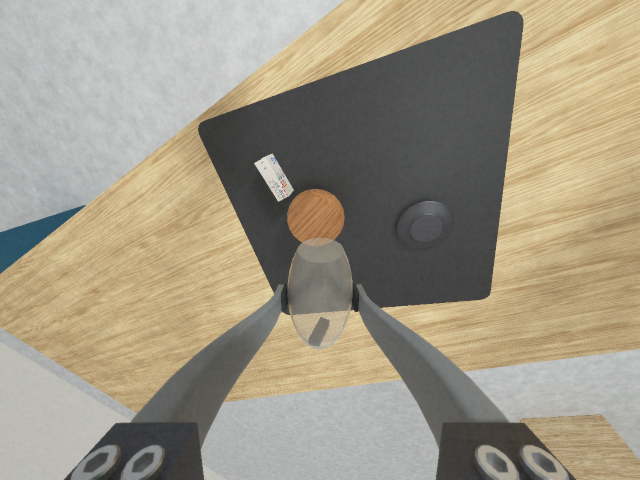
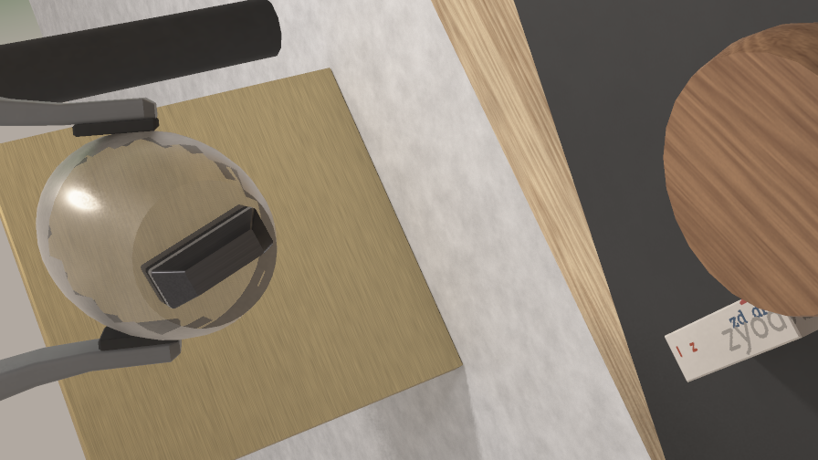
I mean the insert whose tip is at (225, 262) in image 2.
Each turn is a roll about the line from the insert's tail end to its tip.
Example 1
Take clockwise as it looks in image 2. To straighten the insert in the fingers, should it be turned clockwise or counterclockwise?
Clockwise
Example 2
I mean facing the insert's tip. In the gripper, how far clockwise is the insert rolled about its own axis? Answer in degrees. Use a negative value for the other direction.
-24
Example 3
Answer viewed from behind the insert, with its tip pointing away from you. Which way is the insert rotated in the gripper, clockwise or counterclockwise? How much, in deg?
24° clockwise
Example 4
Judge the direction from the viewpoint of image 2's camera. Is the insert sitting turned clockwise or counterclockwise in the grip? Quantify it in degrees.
24° counterclockwise
